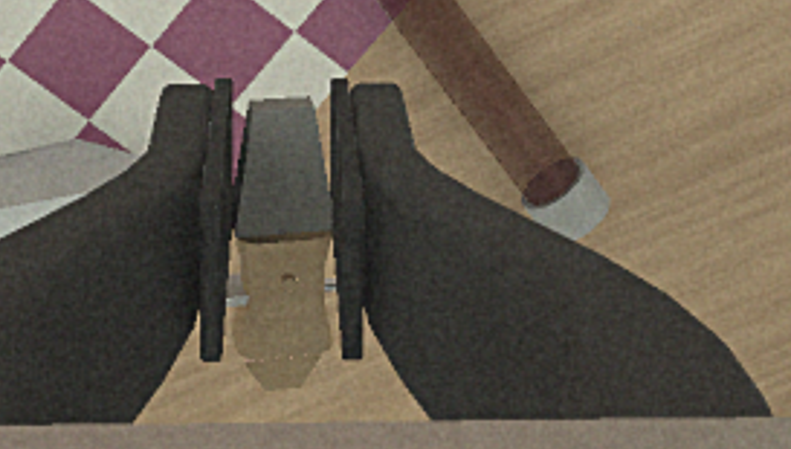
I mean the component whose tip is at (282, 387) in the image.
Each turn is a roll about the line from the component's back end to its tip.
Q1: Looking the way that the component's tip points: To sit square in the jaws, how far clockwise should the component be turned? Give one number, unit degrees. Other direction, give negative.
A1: 10
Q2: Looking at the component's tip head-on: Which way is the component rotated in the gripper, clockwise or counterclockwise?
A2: Clockwise
